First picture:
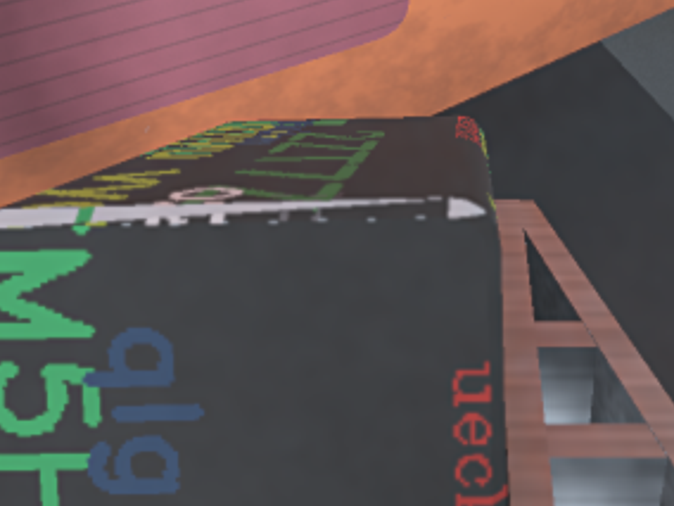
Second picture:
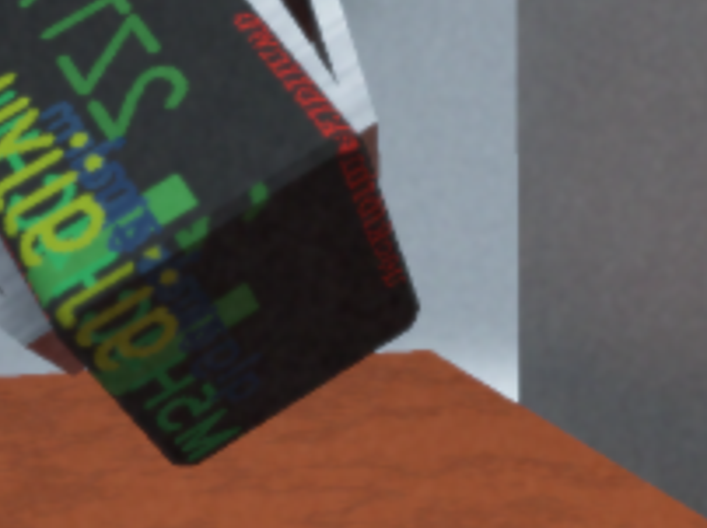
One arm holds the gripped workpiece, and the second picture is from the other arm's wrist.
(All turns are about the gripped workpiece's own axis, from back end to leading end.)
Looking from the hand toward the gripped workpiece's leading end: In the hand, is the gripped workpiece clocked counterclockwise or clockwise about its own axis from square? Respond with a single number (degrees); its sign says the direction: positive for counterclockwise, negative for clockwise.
+1
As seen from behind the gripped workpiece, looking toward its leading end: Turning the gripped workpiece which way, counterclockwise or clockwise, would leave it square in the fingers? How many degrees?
Clockwise, 1°
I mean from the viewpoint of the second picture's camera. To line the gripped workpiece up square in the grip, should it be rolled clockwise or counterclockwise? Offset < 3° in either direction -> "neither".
neither
